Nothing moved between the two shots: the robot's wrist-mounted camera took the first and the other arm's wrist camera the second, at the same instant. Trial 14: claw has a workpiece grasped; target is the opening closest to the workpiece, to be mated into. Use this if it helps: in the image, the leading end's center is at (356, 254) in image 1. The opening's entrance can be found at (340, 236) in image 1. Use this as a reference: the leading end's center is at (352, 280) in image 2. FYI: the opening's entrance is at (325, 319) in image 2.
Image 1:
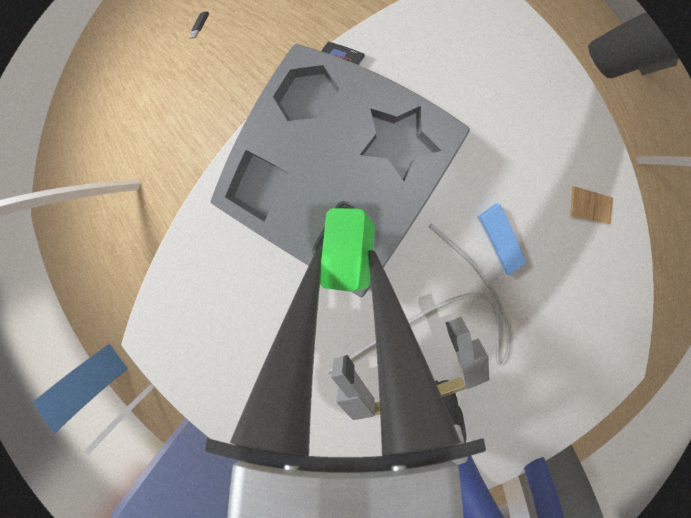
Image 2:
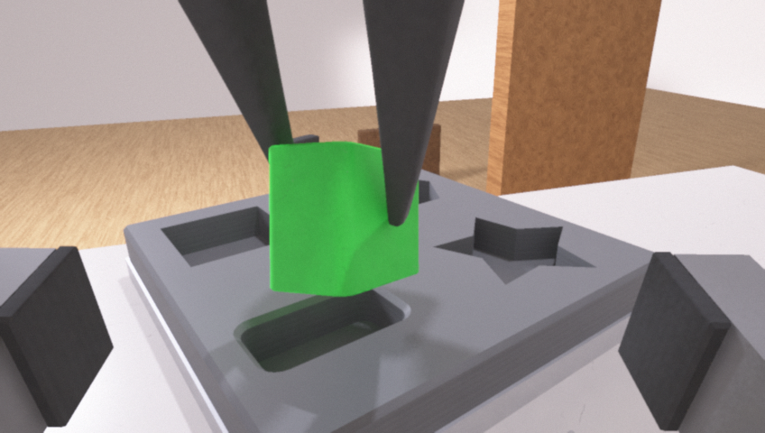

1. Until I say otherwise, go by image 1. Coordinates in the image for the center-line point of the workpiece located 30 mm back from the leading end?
(345, 249)

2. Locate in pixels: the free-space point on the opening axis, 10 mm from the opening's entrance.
(338, 238)

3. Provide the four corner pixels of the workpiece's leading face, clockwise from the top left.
(343, 221), (374, 222), (369, 288), (337, 285)

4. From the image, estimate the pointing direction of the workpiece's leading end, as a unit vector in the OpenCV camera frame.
[0.27, 0.07, 0.96]

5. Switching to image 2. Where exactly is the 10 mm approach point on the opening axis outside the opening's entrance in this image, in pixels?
(323, 293)

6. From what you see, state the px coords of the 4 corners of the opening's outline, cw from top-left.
(234, 328), (366, 280), (411, 312), (269, 372)

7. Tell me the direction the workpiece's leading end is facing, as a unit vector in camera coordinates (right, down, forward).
[0.00, 1.00, 0.02]

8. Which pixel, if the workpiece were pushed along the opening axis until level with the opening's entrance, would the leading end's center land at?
(354, 345)

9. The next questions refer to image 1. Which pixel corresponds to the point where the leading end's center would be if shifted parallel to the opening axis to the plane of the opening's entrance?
(359, 247)

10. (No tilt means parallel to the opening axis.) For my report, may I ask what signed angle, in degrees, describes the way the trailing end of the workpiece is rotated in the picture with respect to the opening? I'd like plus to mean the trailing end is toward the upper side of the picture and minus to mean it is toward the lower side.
+19°

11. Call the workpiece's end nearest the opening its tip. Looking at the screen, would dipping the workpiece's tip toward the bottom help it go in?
No

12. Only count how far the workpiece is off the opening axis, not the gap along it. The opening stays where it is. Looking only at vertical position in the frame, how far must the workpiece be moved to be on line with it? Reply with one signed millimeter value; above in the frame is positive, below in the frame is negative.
+8.7 mm

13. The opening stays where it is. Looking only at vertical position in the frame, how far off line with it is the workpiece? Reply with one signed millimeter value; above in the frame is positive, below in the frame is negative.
-8.7 mm

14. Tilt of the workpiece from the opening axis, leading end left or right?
Right

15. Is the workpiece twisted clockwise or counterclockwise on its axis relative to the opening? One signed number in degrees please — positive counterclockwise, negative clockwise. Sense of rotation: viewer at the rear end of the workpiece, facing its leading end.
29

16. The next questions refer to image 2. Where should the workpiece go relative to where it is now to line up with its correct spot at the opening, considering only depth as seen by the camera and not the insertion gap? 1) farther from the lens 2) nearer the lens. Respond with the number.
1
